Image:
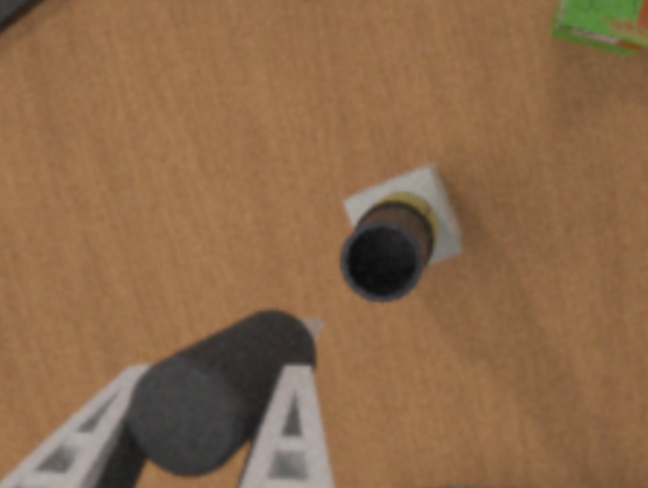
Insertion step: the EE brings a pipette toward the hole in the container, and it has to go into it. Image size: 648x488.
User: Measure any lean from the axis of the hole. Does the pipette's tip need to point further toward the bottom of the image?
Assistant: No

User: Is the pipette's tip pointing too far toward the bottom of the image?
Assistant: Yes

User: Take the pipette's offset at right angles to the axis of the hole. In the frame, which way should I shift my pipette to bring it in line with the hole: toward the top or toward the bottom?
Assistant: top

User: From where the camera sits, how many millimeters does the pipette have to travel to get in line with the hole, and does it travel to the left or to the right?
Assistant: 11.1 mm, to the right

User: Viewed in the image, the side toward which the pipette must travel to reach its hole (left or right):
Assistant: Right

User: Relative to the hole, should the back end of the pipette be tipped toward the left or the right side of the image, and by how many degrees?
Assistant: Toward the right side, 3 degrees

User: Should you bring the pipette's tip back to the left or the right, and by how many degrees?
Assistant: The left, 3°
